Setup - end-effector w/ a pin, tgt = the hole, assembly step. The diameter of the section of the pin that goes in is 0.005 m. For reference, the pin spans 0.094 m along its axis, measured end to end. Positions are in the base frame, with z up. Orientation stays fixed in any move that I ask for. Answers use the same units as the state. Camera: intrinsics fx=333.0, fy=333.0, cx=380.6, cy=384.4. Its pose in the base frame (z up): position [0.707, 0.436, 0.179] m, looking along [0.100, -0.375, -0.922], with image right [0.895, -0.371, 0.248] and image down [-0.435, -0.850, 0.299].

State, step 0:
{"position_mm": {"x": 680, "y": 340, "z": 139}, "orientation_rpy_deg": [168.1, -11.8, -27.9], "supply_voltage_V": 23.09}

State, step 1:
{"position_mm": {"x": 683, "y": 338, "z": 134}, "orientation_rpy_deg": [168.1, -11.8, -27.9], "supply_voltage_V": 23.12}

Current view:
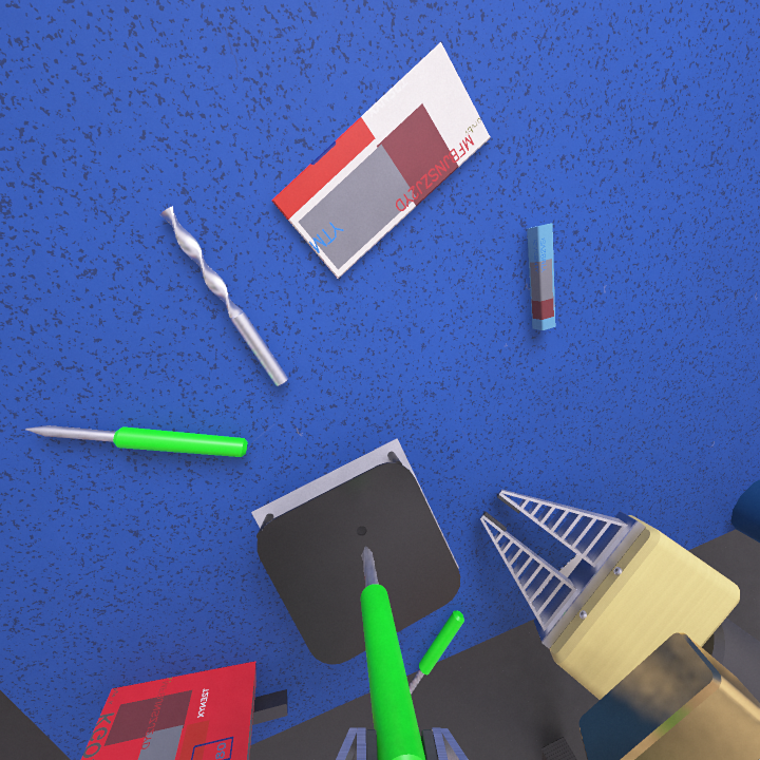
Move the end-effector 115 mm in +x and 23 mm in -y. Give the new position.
{"x": 798, "y": 315, "z": 134}

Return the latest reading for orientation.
[168.1, -11.8, -27.9]

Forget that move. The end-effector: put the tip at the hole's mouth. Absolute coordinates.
{"x": 681, "y": 329, "z": 113}

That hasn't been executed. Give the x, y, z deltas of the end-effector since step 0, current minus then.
{"x": 3, "y": -2, "z": -5}
